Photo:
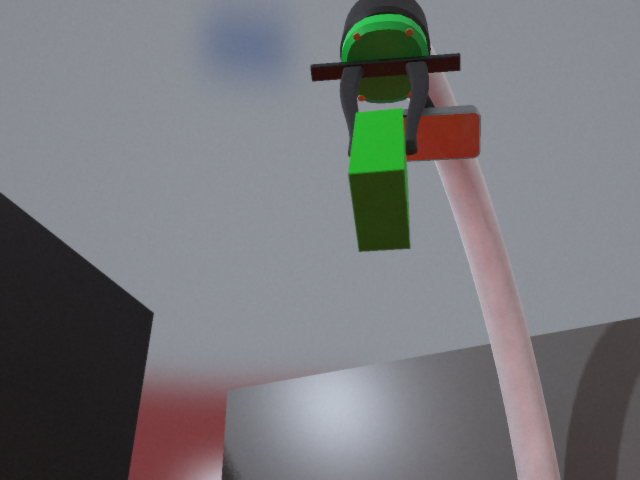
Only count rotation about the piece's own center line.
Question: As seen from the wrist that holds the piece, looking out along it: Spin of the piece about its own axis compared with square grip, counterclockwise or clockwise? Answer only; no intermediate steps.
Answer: clockwise
